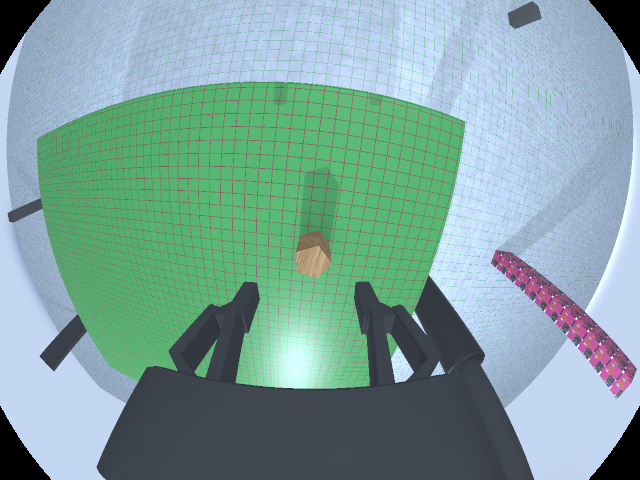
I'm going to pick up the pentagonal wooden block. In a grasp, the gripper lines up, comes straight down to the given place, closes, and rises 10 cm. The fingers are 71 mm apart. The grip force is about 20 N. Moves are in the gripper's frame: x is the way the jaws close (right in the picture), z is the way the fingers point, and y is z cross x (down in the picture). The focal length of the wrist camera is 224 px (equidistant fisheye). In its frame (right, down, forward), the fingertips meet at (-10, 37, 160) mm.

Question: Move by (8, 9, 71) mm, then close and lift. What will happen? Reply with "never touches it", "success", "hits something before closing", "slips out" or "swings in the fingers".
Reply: success

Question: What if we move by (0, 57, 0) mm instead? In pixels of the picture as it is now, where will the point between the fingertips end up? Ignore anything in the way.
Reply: (308, 342)

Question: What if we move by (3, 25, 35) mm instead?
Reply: (311, 291)
